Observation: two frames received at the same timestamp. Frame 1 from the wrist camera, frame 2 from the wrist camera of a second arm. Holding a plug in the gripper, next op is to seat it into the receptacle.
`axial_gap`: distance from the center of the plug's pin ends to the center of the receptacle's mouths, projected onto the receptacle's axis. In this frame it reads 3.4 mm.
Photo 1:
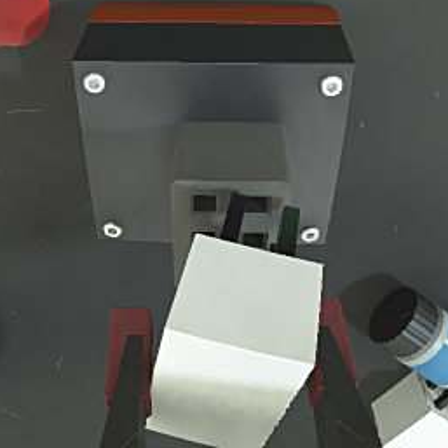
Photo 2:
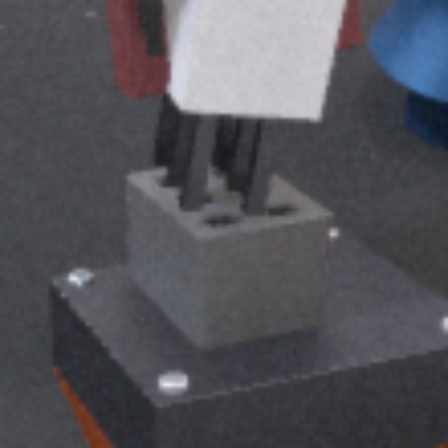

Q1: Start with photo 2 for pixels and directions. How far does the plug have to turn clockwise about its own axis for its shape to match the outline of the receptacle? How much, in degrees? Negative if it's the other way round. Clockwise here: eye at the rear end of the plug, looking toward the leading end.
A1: -10
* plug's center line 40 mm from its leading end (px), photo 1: (221, 383)
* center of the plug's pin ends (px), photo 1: (252, 243)
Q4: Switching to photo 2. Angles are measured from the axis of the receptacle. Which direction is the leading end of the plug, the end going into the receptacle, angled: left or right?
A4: left
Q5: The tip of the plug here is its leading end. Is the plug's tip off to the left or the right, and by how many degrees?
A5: The left, 10°
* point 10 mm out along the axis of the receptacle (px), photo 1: (228, 272)
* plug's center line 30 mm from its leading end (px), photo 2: (233, 33)
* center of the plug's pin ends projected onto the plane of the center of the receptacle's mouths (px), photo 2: (205, 203)
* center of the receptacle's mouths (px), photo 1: (229, 241)
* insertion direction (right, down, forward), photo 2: [0.07, 0.89, 0.46]
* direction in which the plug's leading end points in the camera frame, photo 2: [-0.10, 0.88, 0.47]
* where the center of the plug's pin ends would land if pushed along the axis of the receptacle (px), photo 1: (251, 233)
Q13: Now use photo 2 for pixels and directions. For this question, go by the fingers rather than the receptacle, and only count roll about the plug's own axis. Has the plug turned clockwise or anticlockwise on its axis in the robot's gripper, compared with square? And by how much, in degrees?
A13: clockwise, 11 degrees
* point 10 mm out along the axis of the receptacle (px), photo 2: (224, 145)
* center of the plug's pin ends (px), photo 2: (205, 187)
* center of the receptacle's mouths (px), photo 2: (224, 194)
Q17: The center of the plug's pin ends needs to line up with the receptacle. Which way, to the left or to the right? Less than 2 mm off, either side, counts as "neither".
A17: right
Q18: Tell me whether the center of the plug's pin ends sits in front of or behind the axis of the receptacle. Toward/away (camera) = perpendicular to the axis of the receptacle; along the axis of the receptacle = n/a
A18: in front
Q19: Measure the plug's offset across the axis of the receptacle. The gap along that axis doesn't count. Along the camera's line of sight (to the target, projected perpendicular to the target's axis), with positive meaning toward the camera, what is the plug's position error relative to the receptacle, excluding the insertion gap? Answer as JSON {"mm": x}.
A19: {"mm": 5}
